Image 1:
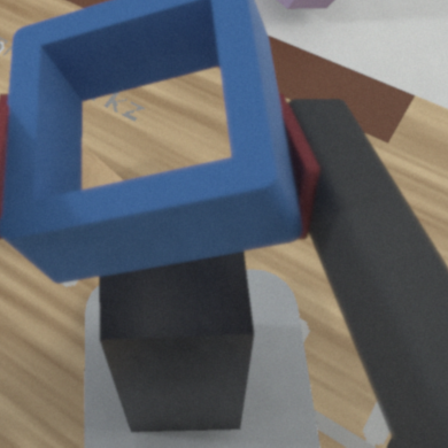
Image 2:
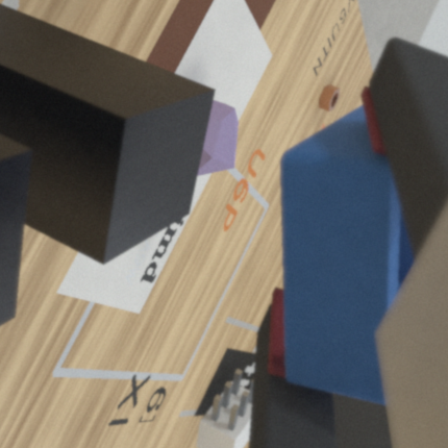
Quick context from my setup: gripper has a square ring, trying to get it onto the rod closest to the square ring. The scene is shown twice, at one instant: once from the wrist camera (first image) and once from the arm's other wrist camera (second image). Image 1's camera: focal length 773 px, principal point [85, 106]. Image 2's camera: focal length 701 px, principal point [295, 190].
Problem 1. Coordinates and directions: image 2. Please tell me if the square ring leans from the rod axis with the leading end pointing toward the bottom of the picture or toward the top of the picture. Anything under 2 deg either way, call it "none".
Down
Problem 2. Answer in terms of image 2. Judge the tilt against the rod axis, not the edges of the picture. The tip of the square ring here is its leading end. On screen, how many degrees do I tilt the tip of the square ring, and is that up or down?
15°, up
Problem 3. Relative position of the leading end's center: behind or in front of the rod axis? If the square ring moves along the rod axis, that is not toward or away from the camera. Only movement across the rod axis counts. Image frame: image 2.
Behind
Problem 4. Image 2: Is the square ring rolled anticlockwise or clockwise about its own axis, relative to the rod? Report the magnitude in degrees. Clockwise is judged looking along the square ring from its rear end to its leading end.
0 deg
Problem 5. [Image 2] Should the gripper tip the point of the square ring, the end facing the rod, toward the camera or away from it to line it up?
Toward the camera
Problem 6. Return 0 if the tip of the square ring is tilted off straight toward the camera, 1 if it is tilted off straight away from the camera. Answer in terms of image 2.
1
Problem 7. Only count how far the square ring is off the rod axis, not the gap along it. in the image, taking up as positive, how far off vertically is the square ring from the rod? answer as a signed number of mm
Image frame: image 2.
+2.2 mm
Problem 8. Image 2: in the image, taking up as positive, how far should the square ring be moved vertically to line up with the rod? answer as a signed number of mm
-2.2 mm
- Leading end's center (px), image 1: [162, 152]
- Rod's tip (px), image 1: [171, 264]
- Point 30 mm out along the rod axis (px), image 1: [163, 174]
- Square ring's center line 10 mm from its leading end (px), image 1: [138, 114]
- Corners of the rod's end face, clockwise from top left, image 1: [98, 203], [237, 196], [254, 333], [99, 339]
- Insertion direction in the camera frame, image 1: [0.13, 0.57, 0.81]
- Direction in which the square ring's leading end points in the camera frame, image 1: [0.40, 0.54, 0.74]
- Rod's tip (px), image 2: [162, 172]
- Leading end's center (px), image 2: [327, 232]
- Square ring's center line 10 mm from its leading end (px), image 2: [389, 241]
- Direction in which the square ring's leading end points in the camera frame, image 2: [-0.92, -0.11, 0.38]
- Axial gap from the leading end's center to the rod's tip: 28.1 mm
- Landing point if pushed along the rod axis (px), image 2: [178, 165]
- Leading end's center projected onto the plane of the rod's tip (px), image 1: [170, 238]
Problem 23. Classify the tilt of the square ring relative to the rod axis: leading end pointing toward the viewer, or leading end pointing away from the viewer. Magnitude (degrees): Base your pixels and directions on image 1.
1 deg toward
